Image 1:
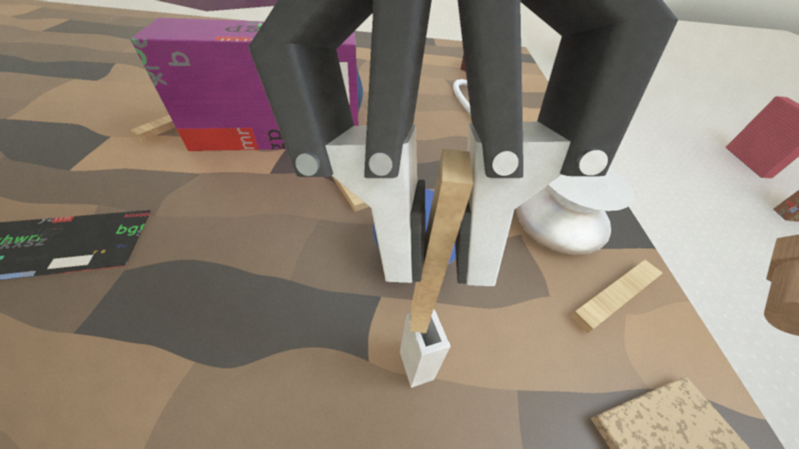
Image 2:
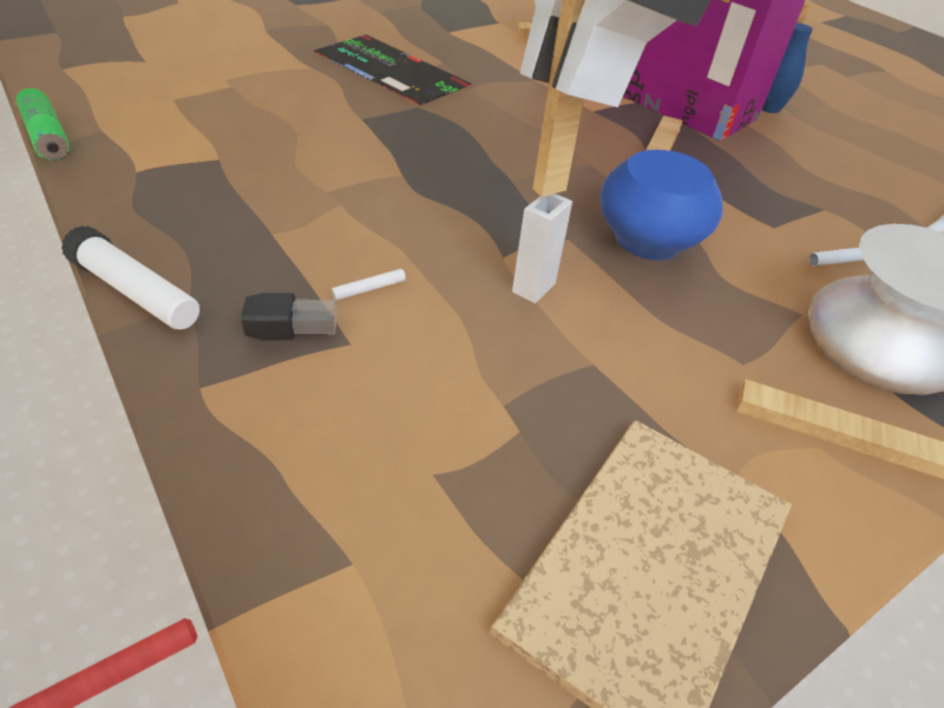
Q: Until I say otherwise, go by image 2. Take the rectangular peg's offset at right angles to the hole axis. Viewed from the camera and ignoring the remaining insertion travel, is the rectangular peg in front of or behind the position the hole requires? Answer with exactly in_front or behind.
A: behind
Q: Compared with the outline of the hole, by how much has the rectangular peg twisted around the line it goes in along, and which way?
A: Clockwise, 24°.
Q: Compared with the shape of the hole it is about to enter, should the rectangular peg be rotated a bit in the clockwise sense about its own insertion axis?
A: No
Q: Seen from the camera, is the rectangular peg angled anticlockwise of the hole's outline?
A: No
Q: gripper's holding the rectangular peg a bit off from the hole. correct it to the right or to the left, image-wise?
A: to the right
